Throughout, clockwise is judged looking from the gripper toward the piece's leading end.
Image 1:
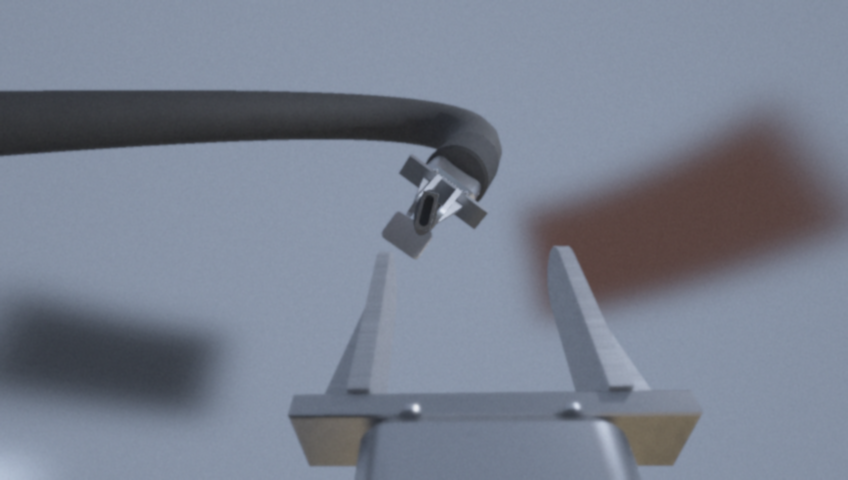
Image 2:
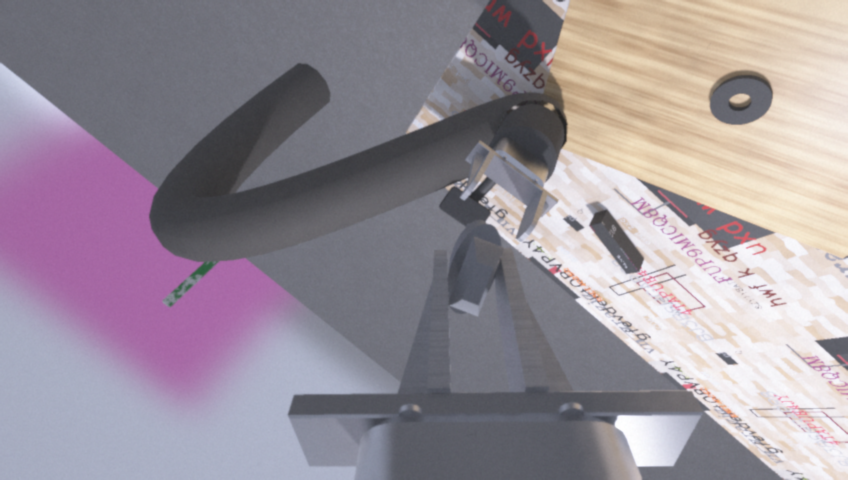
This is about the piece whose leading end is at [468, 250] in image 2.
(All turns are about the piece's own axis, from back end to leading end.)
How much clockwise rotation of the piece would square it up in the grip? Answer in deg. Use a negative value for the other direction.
-22.3
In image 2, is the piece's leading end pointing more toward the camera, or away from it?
away
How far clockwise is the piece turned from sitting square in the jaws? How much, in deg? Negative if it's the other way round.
22.3
